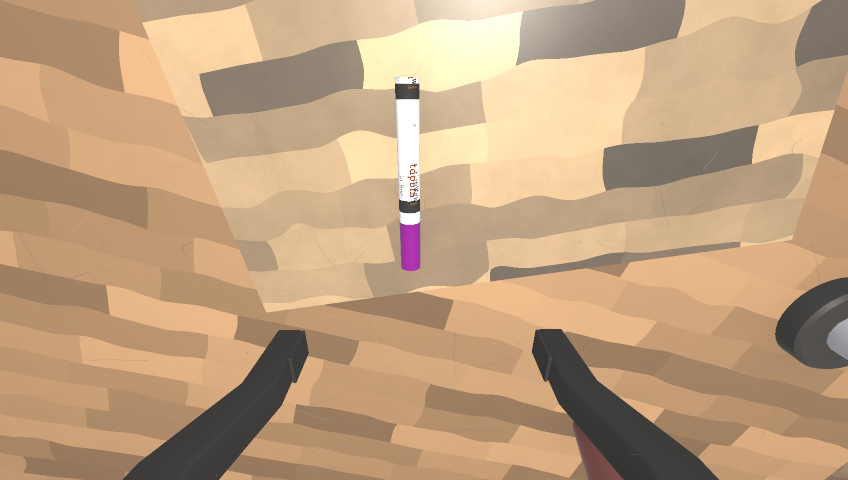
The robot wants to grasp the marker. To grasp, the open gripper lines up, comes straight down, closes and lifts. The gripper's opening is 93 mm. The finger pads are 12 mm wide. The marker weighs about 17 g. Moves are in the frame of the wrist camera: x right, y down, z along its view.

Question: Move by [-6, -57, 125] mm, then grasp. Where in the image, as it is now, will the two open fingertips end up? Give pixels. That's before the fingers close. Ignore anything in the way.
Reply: [355, 220] and [474, 220]

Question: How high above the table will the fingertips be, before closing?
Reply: 5 mm

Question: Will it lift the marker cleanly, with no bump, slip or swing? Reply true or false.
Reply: true

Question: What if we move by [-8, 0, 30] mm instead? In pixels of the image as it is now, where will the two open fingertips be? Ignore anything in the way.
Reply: [311, 323] and [497, 322]

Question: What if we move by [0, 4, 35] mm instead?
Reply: [330, 328] and [511, 327]
